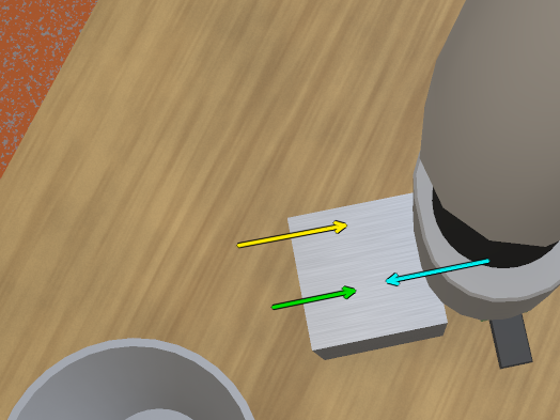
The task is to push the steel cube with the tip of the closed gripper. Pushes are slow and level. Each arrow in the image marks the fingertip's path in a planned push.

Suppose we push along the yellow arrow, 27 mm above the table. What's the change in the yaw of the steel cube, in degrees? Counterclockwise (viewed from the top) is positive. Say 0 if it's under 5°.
-20
